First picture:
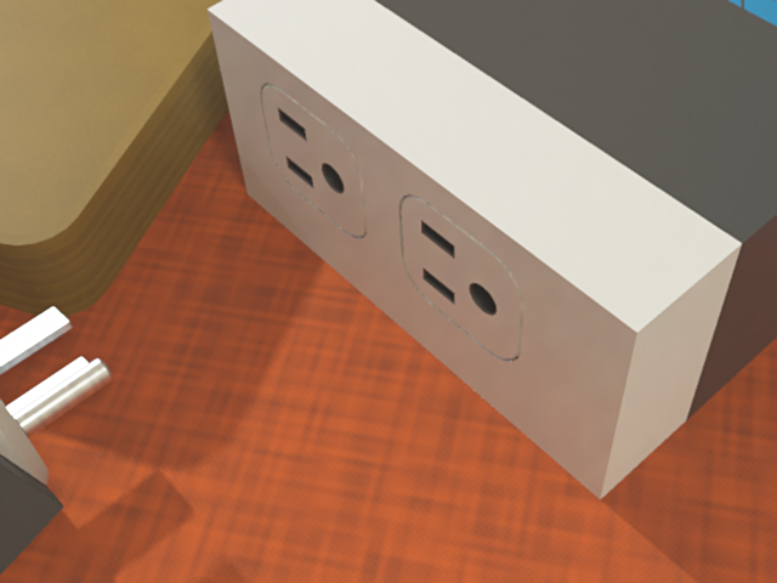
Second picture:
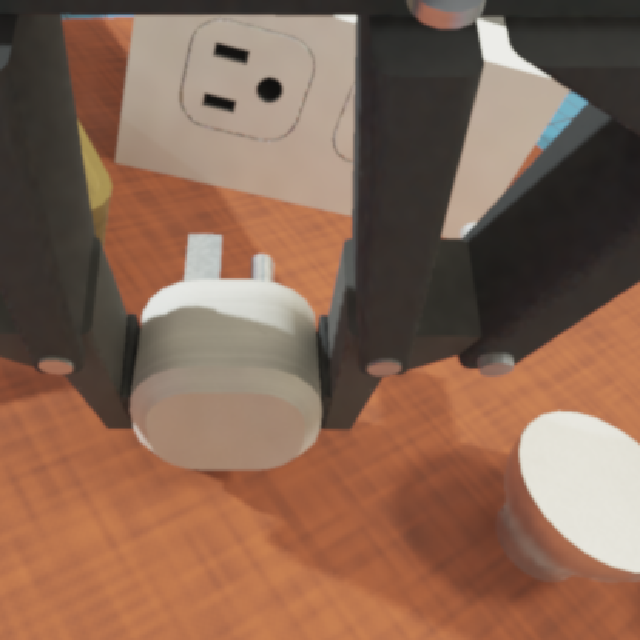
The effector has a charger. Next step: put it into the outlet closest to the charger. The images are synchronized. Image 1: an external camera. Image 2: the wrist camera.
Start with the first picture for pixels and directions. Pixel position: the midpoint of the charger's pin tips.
(91, 353)

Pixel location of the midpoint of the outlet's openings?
(313, 162)

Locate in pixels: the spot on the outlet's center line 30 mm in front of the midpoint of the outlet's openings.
(183, 246)

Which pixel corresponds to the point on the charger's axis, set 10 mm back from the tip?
(42, 386)

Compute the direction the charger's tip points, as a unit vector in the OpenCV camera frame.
[0.74, -0.55, 0.38]

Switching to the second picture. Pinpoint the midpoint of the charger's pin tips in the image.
(232, 261)

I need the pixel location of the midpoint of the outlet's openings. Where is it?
(246, 84)

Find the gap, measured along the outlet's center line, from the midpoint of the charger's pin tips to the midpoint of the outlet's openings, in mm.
53

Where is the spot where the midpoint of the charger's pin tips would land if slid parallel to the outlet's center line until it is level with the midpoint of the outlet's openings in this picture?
(237, 122)

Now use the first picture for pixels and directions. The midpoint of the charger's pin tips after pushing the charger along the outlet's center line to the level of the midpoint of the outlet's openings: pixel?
(320, 201)

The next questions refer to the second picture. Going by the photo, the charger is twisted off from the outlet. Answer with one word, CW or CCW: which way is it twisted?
CCW

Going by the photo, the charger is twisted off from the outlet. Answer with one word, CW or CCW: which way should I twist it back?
CW

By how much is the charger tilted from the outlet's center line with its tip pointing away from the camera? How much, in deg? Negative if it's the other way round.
0

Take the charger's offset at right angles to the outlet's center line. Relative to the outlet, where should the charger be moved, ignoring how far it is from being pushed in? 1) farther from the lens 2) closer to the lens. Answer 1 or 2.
2

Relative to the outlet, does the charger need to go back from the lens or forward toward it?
Forward toward the lens, 10 mm.

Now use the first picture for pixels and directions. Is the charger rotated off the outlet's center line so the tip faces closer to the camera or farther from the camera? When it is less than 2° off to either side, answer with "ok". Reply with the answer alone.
ok
